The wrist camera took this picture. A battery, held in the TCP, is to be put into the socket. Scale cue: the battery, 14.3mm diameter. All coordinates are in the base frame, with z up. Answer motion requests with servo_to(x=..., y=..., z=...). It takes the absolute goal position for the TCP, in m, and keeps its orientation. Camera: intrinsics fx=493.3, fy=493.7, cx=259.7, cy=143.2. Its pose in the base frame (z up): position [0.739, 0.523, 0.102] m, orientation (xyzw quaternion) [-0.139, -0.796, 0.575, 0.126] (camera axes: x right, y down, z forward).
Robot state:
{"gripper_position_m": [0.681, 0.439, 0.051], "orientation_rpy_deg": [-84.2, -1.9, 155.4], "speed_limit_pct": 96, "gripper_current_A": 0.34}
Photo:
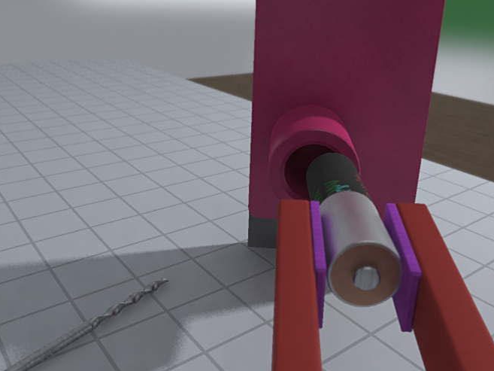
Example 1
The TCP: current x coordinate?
0.681 m
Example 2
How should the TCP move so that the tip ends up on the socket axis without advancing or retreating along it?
servo_to(x=0.685, y=0.437, z=0.051)
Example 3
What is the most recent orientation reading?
[-84.2, -1.9, 155.4]
